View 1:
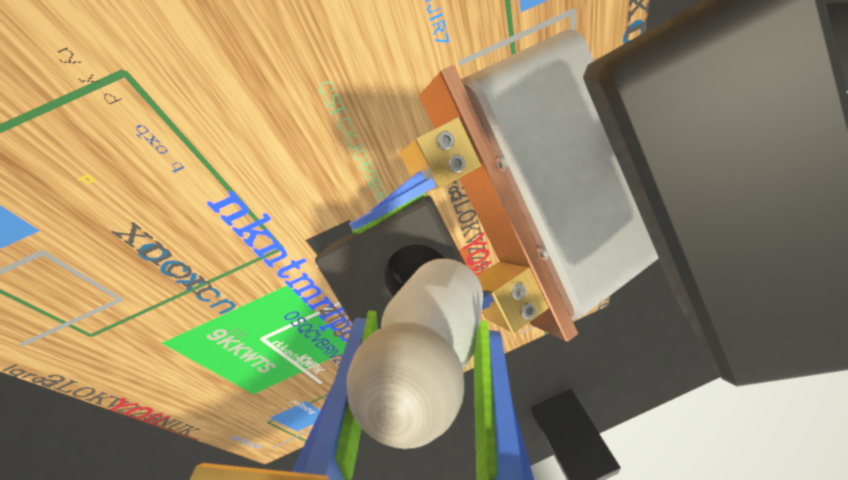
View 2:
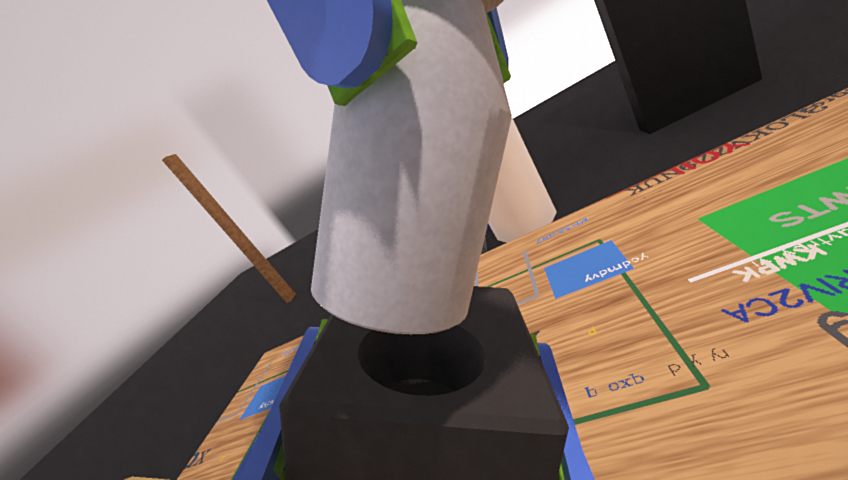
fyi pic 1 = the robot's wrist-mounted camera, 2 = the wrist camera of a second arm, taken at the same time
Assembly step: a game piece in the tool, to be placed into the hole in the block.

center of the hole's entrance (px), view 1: [417, 276]
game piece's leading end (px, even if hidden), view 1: [445, 294]
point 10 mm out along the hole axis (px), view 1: [414, 288]
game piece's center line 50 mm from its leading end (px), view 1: [394, 406]
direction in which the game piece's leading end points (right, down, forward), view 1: [0.20, -0.17, 0.97]
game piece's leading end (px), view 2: [390, 297]
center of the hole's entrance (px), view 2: [422, 349]
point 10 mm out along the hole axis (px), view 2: [425, 294]
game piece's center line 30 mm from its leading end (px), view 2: [433, 55]
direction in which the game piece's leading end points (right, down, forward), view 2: [-0.18, 0.96, 0.21]
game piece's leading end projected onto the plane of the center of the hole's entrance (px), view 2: [388, 378]
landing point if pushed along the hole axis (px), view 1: [444, 278]
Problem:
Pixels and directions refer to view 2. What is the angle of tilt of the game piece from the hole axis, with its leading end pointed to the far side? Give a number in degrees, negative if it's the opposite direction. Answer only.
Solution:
-6
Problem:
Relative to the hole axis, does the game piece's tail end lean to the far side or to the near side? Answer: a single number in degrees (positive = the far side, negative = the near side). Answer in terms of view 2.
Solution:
6
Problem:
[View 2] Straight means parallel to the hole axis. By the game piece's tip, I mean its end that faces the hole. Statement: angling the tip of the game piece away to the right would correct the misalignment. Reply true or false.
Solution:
true
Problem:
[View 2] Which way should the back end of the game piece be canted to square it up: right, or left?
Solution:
It should be canted left.
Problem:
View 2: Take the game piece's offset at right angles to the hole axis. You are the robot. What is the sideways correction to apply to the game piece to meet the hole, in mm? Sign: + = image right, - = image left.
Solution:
+5 mm
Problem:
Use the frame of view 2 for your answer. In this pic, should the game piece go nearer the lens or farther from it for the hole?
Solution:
Farther
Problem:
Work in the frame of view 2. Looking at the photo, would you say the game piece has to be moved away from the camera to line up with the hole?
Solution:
Yes
